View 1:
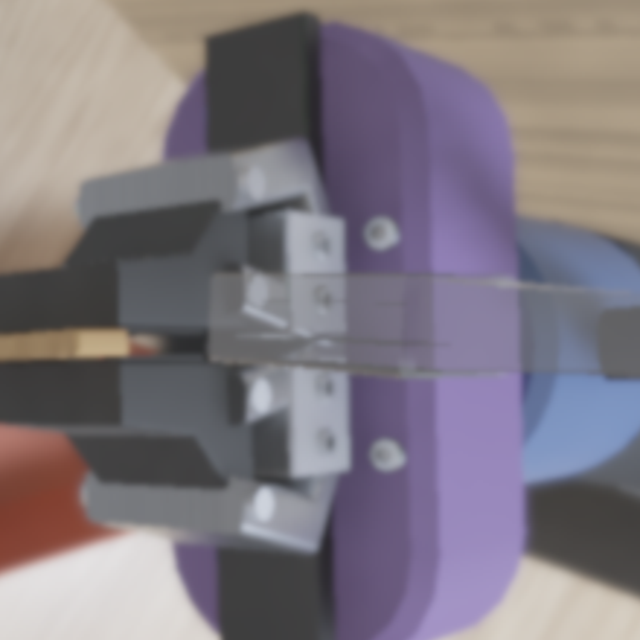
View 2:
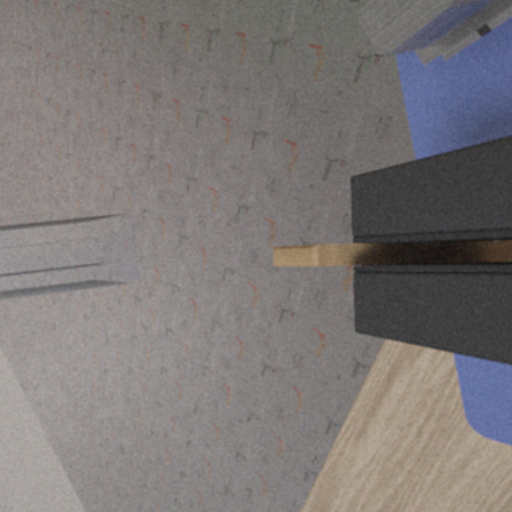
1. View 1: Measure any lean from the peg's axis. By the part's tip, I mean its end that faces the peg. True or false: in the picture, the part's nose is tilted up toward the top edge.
True
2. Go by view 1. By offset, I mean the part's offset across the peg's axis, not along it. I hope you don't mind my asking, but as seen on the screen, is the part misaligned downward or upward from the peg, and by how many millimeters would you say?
Upward, 1.4 mm
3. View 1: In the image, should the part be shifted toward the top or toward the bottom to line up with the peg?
Toward the bottom
